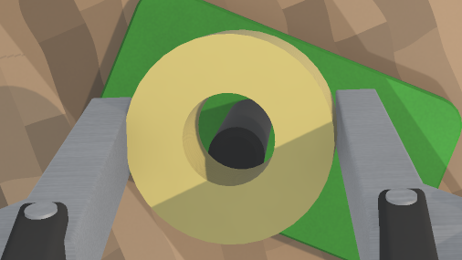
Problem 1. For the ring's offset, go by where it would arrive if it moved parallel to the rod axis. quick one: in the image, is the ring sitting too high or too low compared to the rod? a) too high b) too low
a
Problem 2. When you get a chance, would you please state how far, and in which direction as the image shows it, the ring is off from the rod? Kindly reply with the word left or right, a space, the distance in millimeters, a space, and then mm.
right 1 mm
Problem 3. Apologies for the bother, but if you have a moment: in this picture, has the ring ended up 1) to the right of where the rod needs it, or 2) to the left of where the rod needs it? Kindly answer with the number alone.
1
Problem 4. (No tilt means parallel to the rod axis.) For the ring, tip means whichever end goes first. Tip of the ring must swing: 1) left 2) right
1
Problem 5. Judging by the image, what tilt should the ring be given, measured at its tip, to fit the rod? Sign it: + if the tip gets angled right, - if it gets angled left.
-5°
